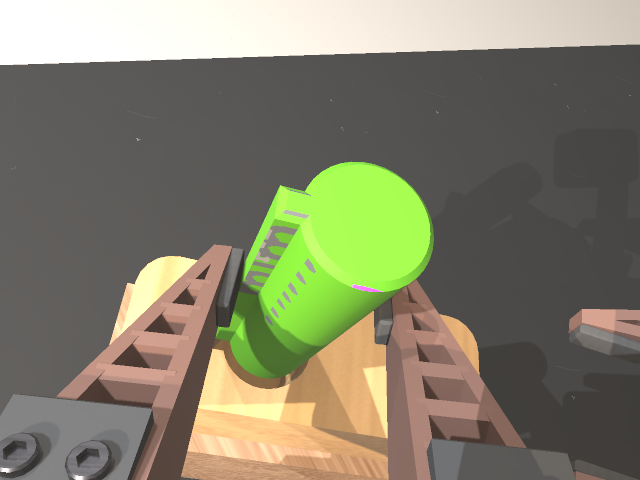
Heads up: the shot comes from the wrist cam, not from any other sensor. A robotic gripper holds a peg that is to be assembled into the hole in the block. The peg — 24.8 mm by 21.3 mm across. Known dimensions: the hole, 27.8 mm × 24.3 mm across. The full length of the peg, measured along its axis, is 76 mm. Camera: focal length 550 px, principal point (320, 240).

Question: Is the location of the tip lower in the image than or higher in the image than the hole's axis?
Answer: higher
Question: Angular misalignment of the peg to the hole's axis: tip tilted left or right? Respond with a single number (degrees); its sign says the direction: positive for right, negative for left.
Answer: 1.8
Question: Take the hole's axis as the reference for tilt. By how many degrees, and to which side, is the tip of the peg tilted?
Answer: 1.8° to the right
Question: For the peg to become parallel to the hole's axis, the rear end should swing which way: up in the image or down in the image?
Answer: up
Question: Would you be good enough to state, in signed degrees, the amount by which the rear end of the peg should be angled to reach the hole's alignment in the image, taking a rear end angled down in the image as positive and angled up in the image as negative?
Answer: -2.7°
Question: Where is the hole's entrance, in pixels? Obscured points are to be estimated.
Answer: (267, 343)
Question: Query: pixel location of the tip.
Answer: (269, 339)
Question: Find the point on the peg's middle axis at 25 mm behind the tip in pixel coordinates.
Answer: (290, 313)
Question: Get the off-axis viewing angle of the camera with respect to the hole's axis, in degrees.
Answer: 20.2
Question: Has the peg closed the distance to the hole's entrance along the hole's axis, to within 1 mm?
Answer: yes
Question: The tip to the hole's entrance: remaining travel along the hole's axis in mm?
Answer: 0.7 mm
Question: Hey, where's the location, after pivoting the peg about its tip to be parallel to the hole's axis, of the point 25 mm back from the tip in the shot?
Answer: (294, 309)
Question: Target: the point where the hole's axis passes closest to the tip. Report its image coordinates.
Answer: (268, 342)
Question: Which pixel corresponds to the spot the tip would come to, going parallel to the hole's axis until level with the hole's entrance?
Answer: (268, 339)
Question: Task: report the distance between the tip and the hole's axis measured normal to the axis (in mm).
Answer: 0.9
